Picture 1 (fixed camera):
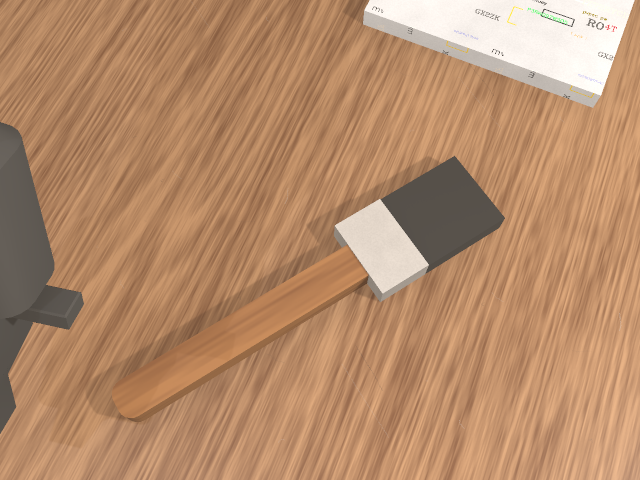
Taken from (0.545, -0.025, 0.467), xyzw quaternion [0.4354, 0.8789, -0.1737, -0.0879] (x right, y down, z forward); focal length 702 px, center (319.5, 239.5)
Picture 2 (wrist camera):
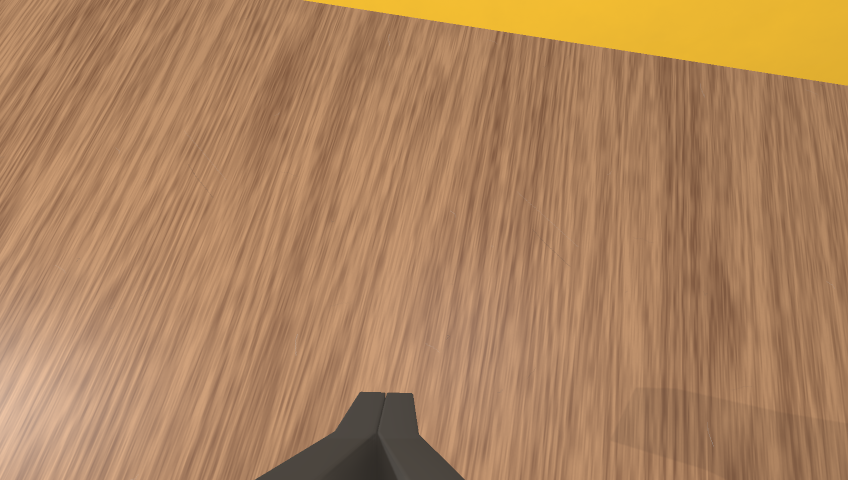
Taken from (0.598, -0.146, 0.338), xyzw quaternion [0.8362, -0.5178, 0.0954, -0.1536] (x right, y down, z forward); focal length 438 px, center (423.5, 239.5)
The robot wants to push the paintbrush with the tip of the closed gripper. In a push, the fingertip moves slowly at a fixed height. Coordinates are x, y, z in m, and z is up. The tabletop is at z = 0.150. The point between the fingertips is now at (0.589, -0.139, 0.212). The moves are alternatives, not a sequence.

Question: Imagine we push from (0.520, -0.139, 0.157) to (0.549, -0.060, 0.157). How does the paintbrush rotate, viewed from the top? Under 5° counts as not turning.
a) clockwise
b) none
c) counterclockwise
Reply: c

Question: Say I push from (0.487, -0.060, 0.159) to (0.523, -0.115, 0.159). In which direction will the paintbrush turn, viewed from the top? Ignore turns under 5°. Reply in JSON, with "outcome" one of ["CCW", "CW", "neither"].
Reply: {"outcome": "CW"}

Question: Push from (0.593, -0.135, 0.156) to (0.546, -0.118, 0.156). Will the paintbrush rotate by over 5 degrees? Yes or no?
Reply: No

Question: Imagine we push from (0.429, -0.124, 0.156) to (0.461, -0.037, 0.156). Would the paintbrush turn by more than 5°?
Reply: Yes

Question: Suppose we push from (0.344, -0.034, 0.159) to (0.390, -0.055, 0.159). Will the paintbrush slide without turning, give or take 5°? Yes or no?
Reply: Yes

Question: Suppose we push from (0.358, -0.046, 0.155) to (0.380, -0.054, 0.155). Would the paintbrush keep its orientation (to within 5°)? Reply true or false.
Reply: true

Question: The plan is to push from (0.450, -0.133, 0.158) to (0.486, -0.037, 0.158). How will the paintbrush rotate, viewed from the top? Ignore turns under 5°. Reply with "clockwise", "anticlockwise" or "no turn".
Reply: anticlockwise

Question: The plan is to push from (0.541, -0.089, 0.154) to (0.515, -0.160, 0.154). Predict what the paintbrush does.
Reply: It slides, and turns clockwise by about 30° (seen from above).

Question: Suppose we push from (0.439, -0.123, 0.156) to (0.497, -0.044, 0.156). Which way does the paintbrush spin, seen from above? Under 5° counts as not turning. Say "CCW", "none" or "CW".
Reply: CCW

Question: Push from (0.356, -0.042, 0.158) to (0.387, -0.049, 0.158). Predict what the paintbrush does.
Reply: It slides along with almost no turn.

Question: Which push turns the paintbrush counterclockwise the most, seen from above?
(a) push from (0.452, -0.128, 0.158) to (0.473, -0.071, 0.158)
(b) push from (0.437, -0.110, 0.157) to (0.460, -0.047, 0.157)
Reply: (a)

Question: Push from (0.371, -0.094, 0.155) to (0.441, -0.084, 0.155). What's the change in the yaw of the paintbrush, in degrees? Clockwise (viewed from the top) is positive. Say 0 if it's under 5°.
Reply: 14

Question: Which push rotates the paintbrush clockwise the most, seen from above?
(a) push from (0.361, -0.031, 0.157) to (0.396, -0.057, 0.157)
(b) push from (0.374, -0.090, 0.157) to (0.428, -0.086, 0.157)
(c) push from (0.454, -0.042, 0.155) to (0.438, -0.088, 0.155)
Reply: (b)
